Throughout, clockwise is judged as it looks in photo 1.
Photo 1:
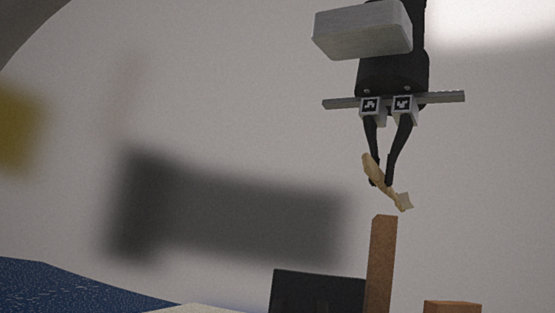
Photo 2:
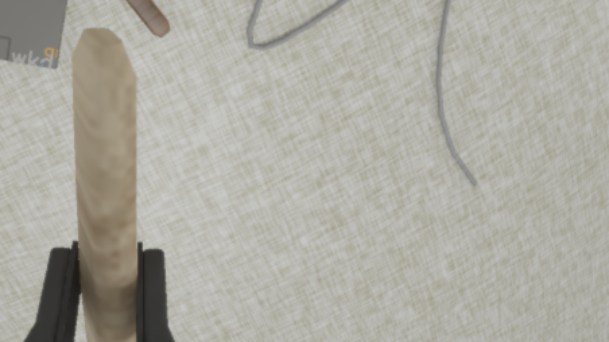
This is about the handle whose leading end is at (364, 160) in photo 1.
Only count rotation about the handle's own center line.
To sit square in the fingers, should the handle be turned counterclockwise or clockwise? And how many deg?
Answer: 17° clockwise
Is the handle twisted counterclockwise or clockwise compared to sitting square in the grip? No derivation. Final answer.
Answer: counterclockwise
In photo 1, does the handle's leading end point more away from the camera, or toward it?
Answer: toward
